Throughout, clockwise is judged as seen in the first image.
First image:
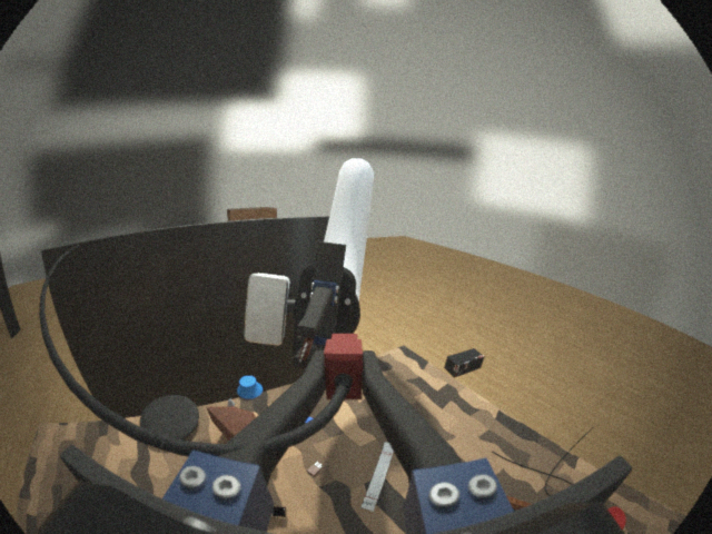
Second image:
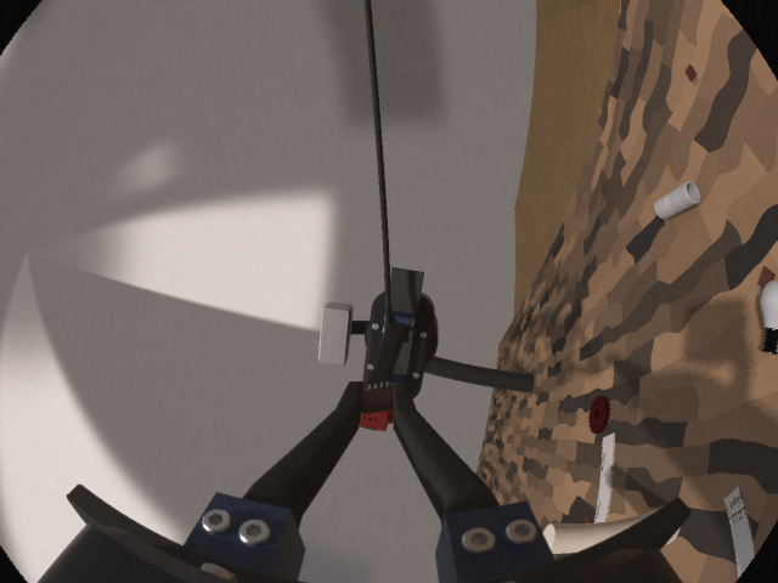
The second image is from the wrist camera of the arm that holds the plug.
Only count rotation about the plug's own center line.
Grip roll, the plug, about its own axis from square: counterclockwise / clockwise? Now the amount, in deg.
clockwise, 12°
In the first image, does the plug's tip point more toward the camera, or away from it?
toward
